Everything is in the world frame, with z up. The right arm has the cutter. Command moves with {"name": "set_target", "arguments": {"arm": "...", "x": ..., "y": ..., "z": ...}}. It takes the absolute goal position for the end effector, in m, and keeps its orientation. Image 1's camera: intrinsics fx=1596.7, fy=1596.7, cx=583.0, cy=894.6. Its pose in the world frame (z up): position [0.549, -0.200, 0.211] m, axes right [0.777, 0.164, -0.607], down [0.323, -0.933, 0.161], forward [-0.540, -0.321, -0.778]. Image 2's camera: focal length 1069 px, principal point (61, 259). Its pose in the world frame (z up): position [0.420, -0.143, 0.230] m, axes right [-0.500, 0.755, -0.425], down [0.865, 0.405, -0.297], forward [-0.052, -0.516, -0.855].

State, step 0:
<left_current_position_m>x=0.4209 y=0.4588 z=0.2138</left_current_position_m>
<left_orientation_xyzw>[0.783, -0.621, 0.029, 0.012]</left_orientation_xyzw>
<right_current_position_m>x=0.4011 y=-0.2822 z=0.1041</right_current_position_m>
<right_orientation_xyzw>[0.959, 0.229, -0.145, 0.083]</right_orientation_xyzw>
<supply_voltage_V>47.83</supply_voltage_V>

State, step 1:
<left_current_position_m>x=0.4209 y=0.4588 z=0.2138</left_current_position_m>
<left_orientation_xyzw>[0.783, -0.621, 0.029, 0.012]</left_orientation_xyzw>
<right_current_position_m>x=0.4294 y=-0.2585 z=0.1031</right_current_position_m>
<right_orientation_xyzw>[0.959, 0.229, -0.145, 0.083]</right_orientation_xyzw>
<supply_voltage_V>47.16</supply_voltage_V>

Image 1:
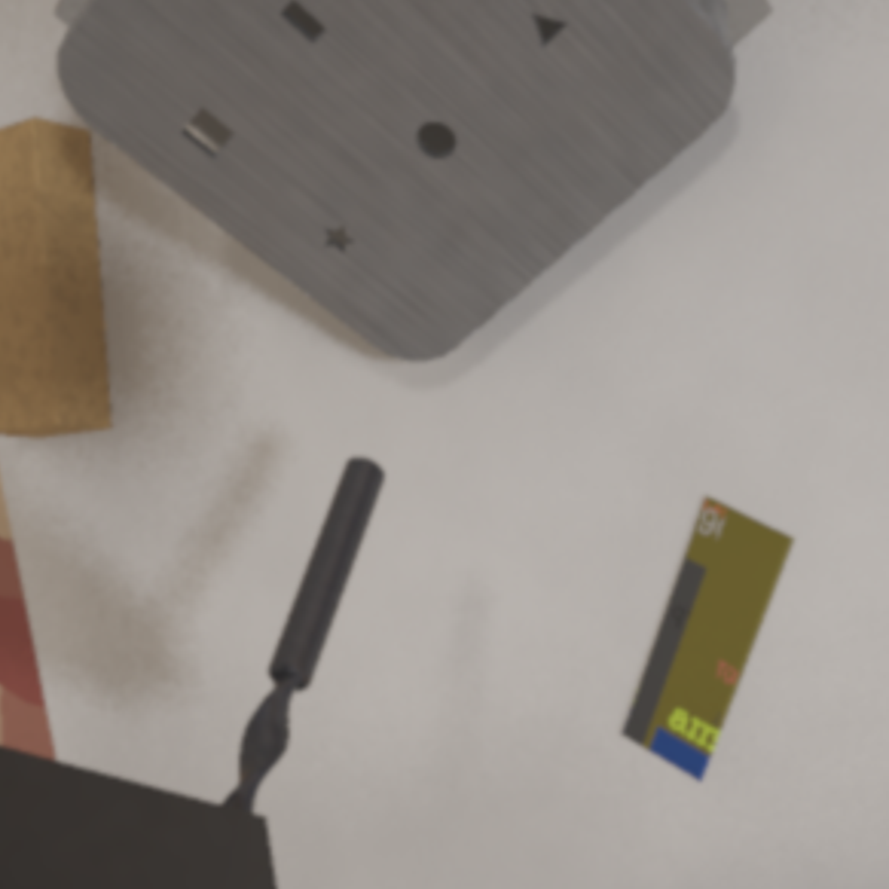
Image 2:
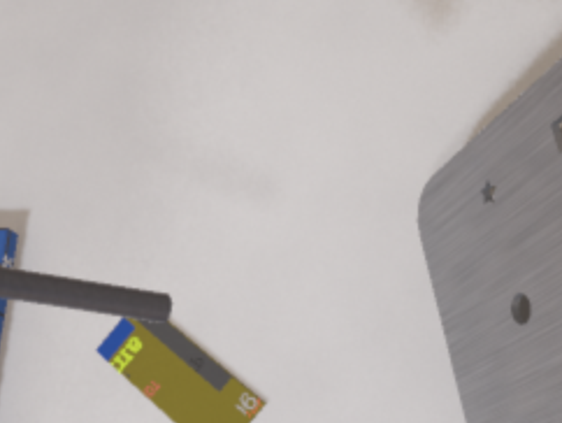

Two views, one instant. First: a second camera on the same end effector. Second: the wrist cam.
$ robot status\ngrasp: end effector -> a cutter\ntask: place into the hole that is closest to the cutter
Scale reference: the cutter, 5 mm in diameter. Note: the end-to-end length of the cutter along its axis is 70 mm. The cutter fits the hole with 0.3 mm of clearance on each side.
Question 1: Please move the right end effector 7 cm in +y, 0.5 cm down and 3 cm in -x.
{"name": "set_target", "arguments": {"arm": "right", "x": 0.3994, "y": -0.1885, "z": 0.0981}}
